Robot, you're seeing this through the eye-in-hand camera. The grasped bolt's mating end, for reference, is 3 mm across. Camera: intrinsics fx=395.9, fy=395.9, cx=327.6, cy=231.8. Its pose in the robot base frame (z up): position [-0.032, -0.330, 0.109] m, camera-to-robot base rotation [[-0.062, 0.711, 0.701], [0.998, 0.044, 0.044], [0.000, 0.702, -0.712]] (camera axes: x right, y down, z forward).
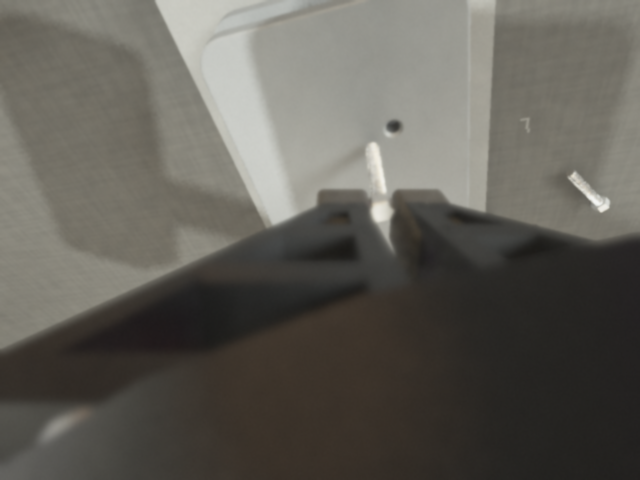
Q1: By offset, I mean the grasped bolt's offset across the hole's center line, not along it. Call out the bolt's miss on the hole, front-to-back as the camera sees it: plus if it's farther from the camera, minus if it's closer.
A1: +3.1 mm
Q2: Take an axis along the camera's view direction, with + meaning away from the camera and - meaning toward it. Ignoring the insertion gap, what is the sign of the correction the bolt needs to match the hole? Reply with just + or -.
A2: -
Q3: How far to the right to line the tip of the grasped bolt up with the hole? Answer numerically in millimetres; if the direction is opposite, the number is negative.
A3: 5.5
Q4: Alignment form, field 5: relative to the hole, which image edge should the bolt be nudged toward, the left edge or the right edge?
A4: Right edge
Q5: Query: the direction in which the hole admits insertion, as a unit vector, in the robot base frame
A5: [0.00, 0.00, -1.00]
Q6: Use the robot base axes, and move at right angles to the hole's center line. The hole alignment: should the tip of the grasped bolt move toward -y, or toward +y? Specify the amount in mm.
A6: +y, 4.3 mm
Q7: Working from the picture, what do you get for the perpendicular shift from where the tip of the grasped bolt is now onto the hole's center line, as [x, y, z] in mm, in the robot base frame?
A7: [-4.6, 4.3, 0.0]
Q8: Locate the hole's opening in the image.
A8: (393, 128)
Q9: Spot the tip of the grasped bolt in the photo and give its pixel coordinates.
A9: (372, 147)
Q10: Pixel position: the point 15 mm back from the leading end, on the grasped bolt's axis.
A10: (378, 188)
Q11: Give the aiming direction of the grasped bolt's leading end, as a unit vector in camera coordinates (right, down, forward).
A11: [0.00, -0.70, 0.71]
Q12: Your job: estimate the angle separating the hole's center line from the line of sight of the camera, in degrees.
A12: 31°
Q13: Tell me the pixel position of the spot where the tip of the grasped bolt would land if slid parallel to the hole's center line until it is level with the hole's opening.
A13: (371, 145)
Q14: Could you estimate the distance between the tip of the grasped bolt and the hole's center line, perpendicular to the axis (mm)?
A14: 6.3 mm
